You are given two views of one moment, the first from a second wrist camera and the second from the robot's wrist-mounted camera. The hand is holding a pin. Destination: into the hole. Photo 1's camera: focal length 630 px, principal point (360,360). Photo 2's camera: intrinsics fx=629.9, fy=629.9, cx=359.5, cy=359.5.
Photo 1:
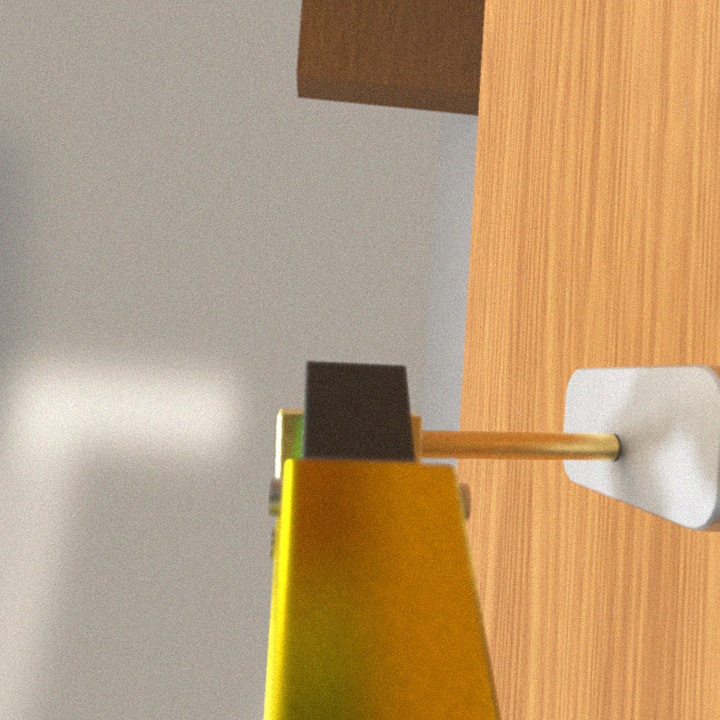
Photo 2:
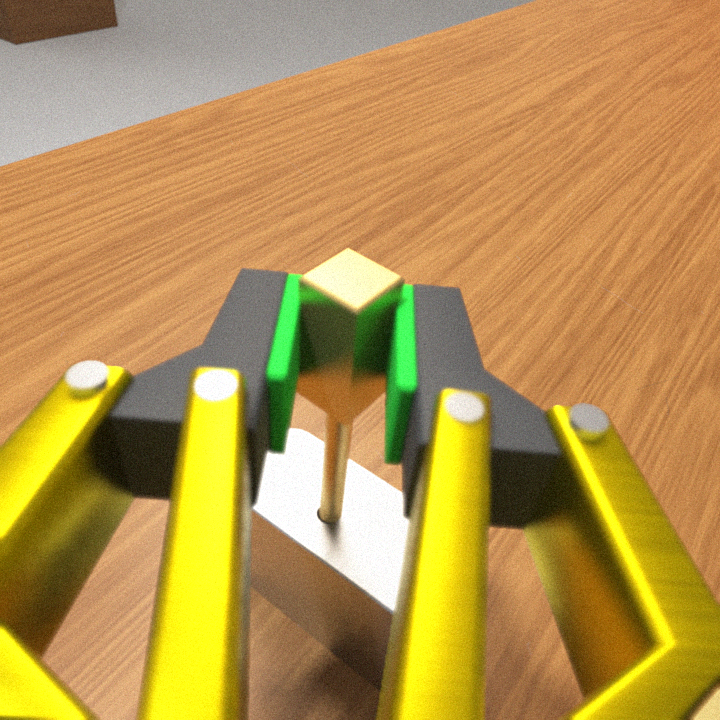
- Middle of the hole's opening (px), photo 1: (614,447)
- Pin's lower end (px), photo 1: (614,447)
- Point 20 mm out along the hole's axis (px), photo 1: (510,441)
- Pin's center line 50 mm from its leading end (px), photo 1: (348,443)
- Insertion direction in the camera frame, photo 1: [0.99, 0.07, 0.07]
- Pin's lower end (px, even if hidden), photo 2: (330,513)
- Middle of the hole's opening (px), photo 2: (328,513)
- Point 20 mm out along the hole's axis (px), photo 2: (333,451)
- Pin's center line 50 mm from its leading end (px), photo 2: (346,340)
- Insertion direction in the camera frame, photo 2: [-0.08, 0.76, 0.65]
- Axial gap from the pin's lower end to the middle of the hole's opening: 0 mm
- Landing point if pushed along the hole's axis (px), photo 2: (330,514)
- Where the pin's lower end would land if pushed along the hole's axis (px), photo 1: (615,447)
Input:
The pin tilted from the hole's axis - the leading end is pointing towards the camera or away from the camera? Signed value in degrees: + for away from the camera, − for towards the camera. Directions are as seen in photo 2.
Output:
3
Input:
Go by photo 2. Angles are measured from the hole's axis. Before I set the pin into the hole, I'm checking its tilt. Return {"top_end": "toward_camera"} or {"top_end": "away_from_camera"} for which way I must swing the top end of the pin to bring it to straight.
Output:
{"top_end": "away_from_camera"}
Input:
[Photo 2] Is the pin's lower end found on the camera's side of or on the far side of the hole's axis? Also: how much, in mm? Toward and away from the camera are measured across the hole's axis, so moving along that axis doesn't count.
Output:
0 mm
